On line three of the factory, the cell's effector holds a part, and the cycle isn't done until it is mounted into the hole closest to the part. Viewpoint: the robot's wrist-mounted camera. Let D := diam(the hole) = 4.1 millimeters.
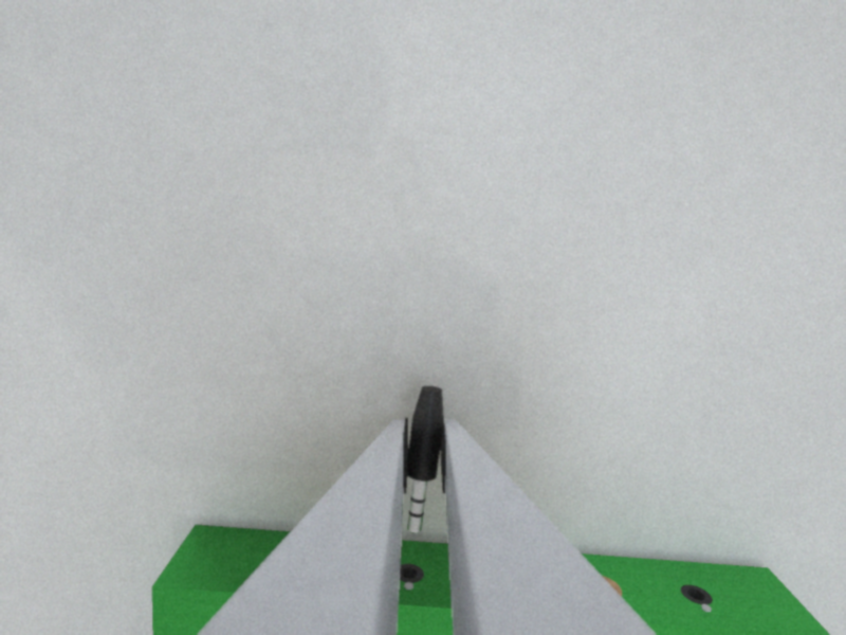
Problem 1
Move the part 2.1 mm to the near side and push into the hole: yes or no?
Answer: No. That move goes the wrong way. Swing the part's rear end 3° to the near side, pivoting on its tip. Move the part 2.1 mm to the far side. Then guide it straight in.
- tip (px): (414, 530)
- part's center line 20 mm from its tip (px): (424, 449)
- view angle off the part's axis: 60°
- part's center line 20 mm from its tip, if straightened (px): (421, 451)
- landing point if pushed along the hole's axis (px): (409, 579)
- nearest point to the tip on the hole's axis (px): (413, 525)
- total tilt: 4°
